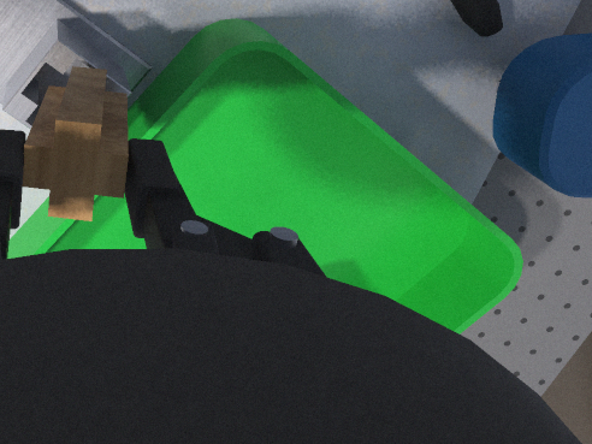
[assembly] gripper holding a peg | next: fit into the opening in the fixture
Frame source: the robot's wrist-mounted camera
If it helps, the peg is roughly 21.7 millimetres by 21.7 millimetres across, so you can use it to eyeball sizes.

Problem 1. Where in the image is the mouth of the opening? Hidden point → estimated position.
(66, 101)
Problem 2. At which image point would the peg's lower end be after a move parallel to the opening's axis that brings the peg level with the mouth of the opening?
(85, 99)
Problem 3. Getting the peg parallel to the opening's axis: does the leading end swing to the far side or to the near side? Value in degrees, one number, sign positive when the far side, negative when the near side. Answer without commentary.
-5
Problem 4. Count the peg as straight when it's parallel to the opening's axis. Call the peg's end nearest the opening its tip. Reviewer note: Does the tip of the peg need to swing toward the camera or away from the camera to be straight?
The tip needs to swing 5° toward the camera.
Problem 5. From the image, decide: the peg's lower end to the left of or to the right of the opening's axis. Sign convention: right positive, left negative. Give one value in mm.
+5.4
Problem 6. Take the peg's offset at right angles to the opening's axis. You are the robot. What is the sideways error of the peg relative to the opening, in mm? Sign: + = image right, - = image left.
+5.4 mm
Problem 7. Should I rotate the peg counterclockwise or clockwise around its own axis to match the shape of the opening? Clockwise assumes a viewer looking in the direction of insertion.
clockwise
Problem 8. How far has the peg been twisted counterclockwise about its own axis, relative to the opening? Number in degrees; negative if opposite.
+33
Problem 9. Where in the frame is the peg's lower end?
(86, 105)
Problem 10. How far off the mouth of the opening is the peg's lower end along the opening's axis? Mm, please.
5.5 mm
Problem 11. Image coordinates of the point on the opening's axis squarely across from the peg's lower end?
(67, 108)
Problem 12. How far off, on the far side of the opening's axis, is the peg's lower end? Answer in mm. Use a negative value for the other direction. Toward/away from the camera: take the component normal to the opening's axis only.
-0.1
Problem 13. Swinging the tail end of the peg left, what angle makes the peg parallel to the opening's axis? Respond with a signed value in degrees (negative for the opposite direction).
-5
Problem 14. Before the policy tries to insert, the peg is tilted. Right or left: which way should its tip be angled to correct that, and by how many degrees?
Left, 5 degrees
